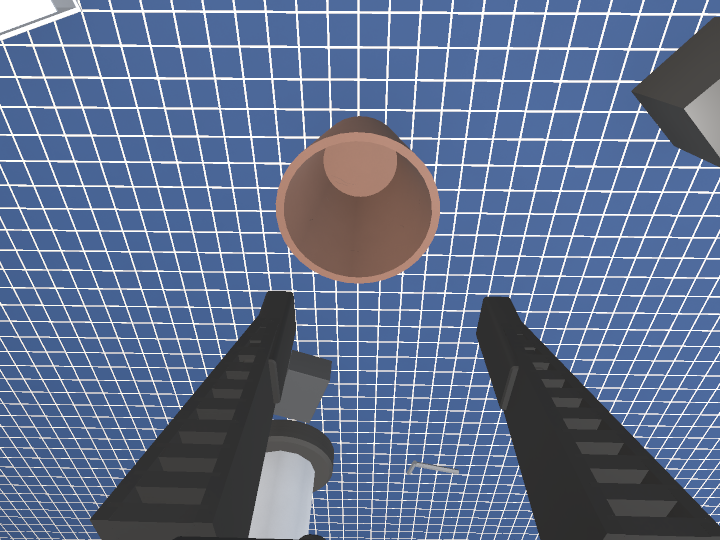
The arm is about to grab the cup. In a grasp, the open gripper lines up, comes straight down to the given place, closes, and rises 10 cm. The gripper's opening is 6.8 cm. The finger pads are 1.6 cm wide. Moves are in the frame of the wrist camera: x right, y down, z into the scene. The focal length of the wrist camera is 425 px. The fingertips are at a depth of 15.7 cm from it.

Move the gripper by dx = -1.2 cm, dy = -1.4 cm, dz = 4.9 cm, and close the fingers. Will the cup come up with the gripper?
No

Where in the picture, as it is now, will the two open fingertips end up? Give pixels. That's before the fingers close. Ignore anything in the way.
(286, 273) and (427, 276)

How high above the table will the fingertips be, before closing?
7.3 cm
